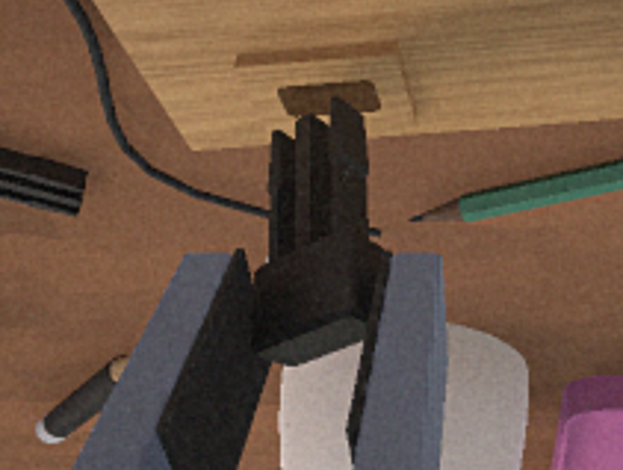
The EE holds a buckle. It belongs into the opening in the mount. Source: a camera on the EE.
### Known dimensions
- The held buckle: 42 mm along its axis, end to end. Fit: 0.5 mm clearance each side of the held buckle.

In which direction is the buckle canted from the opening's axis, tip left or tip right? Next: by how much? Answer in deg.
Left, 7°

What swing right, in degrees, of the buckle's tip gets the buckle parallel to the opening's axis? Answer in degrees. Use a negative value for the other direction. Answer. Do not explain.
+7

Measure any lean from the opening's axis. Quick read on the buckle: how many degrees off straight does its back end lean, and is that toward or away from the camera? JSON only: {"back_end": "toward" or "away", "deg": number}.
{"back_end": "away", "deg": 2}

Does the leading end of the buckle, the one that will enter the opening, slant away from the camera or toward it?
toward

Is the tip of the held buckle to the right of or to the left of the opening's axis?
Left

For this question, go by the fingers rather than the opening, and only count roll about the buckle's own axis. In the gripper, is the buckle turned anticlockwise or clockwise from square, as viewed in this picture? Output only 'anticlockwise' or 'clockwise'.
anticlockwise

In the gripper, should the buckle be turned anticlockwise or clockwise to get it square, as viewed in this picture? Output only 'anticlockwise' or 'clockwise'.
clockwise

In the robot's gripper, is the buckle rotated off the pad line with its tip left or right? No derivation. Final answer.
Left

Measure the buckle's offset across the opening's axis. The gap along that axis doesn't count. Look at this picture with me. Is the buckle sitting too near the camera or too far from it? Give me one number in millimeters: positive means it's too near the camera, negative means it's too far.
+3.2 mm

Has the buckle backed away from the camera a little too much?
No

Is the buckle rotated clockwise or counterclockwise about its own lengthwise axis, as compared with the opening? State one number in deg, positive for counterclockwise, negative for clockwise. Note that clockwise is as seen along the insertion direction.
+26

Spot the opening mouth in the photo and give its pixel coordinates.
[329, 99]

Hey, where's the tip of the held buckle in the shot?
[317, 124]

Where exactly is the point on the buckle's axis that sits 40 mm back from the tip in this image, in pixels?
[318, 329]

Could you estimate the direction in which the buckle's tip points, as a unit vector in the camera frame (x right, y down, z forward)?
[-0.11, -0.88, 0.45]

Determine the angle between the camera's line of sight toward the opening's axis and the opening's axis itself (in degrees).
47°

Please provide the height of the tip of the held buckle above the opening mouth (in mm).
9.4 mm

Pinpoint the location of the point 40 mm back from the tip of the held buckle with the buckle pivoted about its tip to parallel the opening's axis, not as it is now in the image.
[288, 323]
